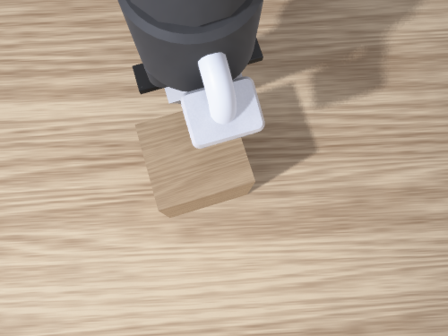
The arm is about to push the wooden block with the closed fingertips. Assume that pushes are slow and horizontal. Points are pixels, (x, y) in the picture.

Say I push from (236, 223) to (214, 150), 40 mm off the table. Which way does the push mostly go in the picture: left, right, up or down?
up

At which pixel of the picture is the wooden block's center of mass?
(196, 163)

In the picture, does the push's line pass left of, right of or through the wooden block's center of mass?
Right of it

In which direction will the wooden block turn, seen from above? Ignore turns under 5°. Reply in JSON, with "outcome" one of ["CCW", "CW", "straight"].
{"outcome": "CCW"}
